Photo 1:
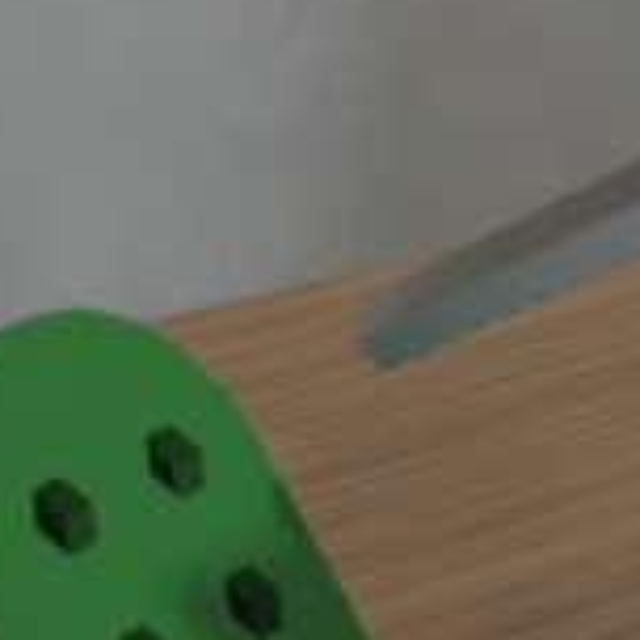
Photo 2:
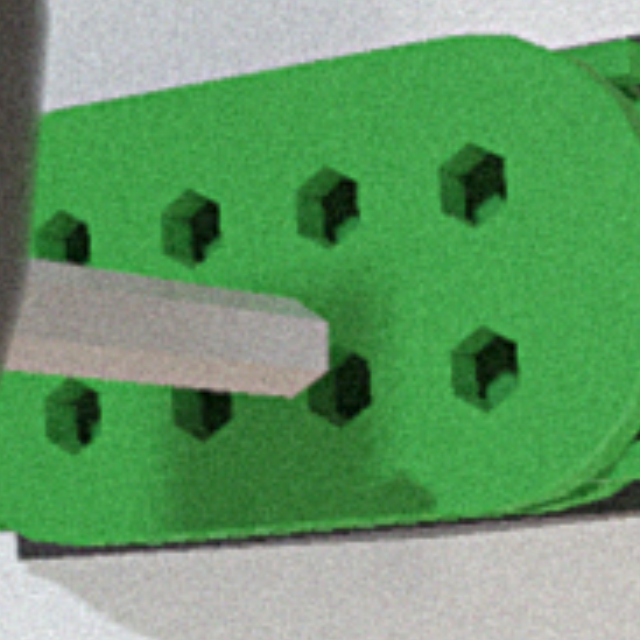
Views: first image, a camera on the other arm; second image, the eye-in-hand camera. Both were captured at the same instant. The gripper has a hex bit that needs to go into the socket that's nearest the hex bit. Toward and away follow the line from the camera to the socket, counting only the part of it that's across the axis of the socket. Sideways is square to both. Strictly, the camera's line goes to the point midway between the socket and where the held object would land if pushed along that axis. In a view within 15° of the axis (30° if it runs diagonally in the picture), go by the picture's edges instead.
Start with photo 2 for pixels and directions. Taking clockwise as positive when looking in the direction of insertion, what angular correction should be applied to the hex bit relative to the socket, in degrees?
-4°
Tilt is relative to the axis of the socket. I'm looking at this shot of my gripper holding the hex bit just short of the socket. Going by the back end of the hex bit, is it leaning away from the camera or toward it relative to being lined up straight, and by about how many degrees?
Away from the camera, 6°
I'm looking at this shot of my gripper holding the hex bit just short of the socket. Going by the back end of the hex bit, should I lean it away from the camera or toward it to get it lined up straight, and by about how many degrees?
Toward the camera, 6°
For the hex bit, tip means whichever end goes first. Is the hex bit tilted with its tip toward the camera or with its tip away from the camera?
It's tilted 6° with its tip toward the camera.
